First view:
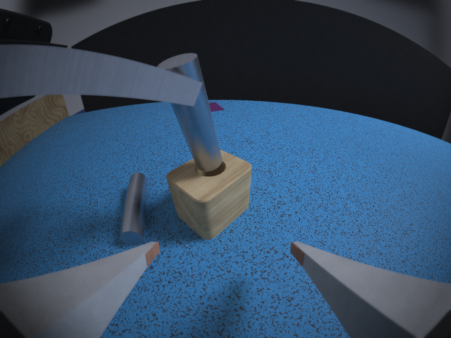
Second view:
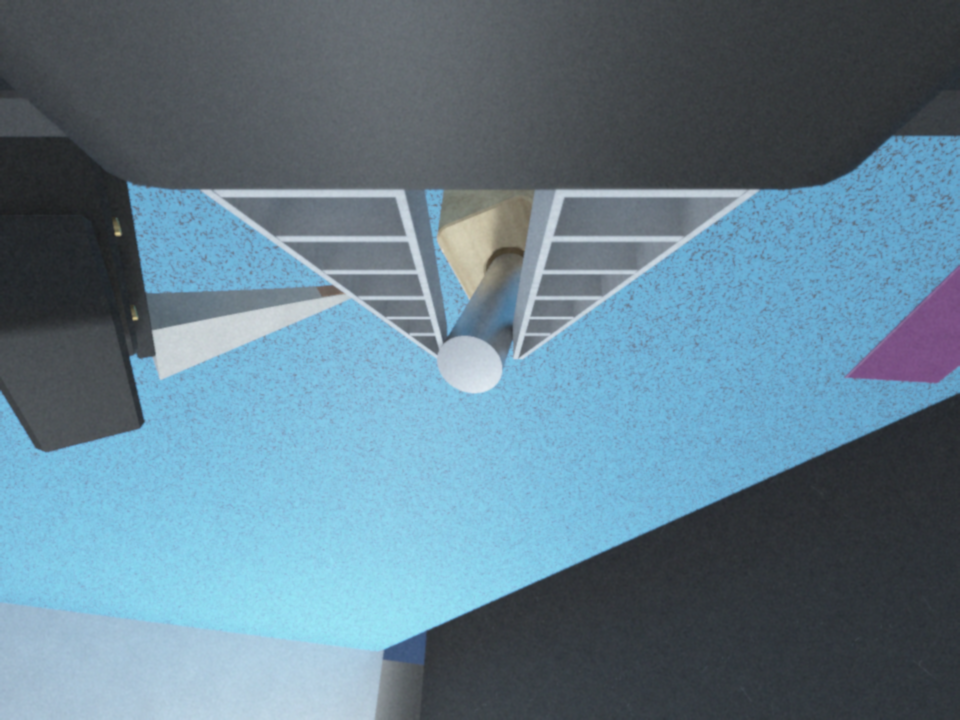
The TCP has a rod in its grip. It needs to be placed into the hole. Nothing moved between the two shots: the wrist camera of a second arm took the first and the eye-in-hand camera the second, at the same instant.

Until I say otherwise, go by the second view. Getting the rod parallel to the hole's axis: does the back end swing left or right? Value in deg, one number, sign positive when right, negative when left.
11
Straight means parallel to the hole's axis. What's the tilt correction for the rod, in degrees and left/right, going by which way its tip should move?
11° left
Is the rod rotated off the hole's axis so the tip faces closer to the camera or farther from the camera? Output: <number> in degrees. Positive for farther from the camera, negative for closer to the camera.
15
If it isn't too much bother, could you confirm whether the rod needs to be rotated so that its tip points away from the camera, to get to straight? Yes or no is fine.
No
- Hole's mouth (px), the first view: (210, 166)
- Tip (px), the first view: (208, 160)
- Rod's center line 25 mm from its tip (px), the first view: (201, 136)
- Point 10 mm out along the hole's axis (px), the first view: (209, 155)
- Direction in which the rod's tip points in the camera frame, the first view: [0.14, 0.58, 0.80]
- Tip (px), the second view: (510, 275)
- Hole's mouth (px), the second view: (509, 269)
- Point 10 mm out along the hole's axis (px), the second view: (510, 281)
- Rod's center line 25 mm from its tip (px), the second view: (500, 296)
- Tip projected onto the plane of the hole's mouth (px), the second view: (510, 268)
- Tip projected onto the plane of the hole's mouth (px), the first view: (209, 166)
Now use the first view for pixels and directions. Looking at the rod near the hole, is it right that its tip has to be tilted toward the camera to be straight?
Yes
